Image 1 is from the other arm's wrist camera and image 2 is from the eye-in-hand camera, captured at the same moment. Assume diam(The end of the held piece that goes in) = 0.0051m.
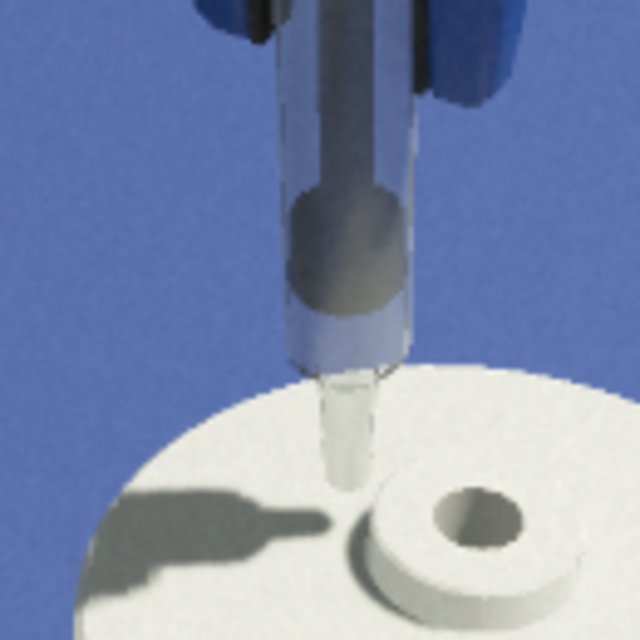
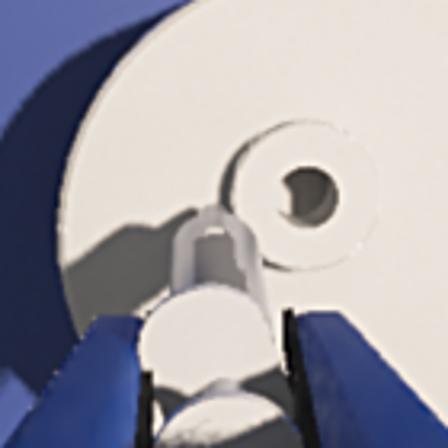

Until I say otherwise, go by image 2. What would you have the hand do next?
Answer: Tilt the held piece's tail end 7° toward the top of the picture, pivoting on its leading end. Move the held piece 11.7 mm to the right and 2.5 mm toward the top of the picture. Then guide it straight in.
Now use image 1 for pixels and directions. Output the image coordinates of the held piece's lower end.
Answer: (347,474)
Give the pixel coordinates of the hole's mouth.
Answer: (478,518)
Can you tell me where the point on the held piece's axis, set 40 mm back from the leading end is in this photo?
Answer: (346,101)
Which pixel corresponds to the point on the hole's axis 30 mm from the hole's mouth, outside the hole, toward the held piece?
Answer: (524,230)
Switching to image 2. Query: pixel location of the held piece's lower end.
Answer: (213,219)
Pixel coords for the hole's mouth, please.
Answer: (307,197)
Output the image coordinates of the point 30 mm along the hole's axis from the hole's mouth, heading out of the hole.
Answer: (334,233)
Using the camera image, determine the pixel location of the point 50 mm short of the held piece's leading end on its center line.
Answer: (221,360)
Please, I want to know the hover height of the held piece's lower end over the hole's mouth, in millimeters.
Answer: 1.2 mm
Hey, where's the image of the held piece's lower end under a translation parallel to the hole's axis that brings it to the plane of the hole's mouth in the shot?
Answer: (213,217)
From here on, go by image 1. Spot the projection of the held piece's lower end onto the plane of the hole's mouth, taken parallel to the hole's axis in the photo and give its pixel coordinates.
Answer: (346,485)
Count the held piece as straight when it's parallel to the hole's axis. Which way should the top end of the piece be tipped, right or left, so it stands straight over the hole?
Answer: It should be tipped right.
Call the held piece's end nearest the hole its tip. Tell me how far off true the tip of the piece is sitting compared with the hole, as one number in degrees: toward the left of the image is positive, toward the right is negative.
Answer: -4°
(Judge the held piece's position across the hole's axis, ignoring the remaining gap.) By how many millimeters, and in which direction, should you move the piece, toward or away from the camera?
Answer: 2.3 mm toward the camera
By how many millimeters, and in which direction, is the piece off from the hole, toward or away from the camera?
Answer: 2.3 mm away from the camera
